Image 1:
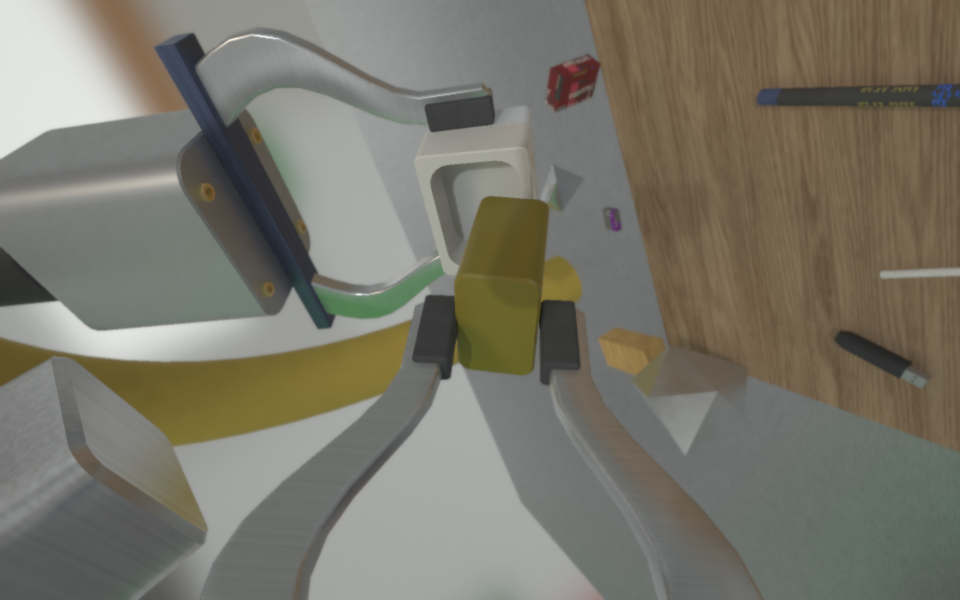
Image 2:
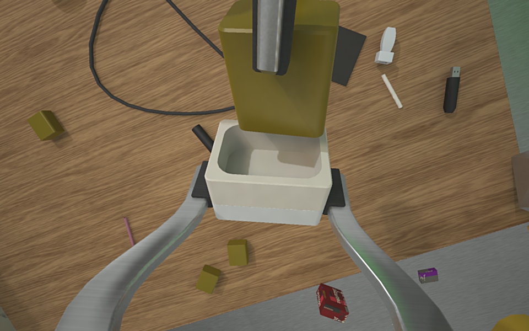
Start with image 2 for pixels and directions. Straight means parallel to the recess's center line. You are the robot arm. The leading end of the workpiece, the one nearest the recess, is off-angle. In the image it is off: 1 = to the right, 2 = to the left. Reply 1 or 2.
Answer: 1
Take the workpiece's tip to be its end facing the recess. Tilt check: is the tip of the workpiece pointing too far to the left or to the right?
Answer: right
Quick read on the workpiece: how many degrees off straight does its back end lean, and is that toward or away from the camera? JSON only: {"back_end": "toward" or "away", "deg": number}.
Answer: {"back_end": "toward", "deg": 3}
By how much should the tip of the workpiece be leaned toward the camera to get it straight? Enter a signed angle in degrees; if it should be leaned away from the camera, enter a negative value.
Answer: 3°
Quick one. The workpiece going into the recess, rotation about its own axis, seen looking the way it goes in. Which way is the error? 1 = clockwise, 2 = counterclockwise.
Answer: 1
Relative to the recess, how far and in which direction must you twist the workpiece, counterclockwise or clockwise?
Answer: Twist it 8° counterclockwise.
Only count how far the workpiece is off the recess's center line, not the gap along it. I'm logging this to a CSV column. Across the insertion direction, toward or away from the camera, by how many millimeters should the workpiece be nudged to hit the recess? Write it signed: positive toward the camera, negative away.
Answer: 8.2
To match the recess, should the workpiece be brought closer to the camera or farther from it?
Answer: Closer
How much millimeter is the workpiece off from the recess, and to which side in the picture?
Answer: 3.7 mm to the right
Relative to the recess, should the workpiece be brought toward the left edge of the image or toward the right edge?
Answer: It should be brought toward the left edge.
